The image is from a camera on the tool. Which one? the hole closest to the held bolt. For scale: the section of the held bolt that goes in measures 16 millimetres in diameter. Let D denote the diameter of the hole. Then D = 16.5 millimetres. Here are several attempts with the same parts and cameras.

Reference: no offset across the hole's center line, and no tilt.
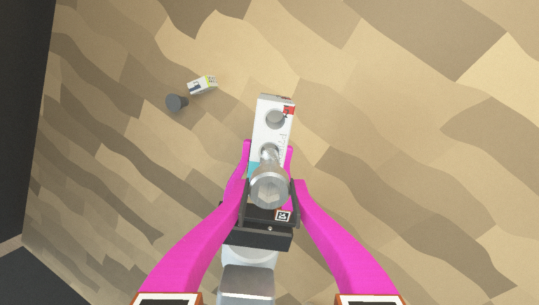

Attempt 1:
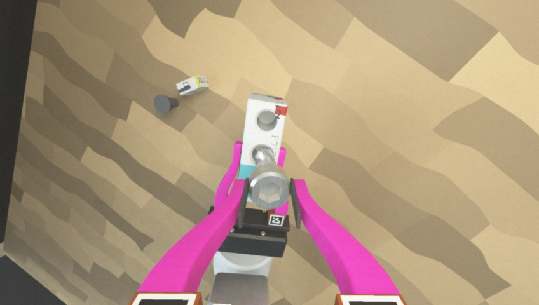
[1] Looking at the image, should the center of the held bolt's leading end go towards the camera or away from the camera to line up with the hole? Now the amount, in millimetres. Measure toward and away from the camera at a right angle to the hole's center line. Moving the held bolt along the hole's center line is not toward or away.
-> towards, 1 mm
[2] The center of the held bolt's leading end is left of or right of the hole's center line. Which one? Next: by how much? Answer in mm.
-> right, 2 mm
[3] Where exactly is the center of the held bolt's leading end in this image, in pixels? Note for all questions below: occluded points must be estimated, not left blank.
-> [264, 156]
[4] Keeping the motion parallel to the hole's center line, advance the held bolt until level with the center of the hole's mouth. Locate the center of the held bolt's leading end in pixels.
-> [264, 156]
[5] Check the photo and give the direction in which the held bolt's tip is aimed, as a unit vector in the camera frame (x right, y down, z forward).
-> [-0.08, -0.34, 0.94]
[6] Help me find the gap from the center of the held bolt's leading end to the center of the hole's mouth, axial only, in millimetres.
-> 1 mm

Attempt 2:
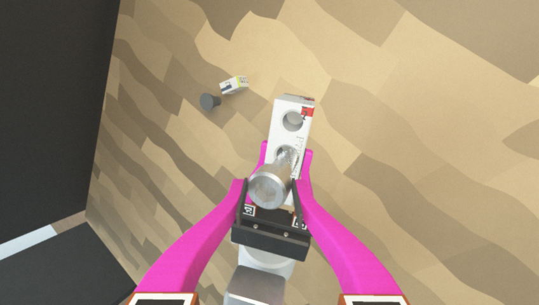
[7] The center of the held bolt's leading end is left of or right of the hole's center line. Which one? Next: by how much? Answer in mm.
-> right, 3 mm
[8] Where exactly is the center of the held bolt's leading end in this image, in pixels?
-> [289, 157]
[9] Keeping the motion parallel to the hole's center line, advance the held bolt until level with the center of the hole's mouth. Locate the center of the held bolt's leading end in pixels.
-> [290, 156]
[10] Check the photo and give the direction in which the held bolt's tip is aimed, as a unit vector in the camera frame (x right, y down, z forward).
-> [0.33, -0.34, 0.88]
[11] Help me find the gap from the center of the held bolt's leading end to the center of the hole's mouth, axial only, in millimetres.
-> 2 mm
